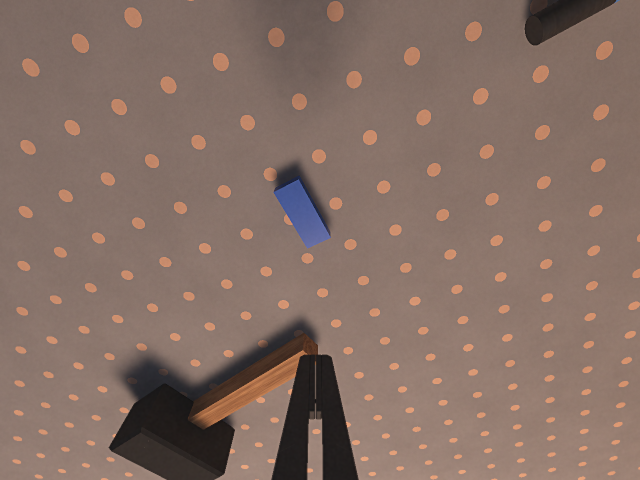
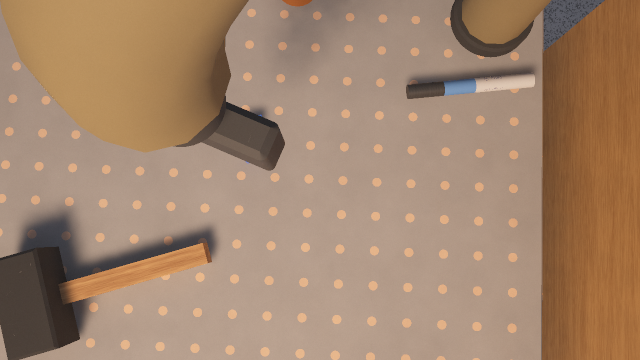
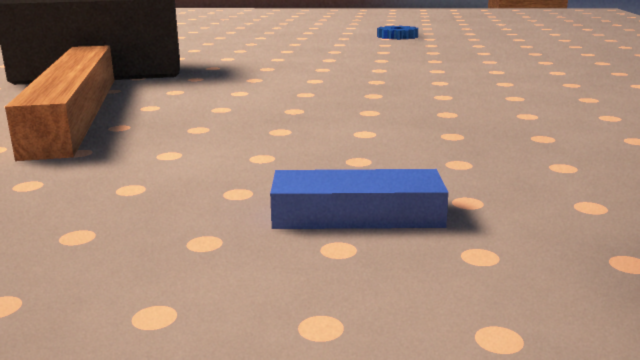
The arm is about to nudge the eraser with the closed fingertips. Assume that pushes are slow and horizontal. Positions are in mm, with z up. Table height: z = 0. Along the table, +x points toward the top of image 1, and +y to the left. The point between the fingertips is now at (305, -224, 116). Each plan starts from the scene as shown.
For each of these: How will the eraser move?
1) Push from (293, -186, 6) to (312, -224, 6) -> It slides, and turns counterclockwise by about 20° (seen from above).
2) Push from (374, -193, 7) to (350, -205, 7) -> It slides along with almost no turn.
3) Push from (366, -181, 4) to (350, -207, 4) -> It slides, and turns clockwise by about 15° (seen from above).
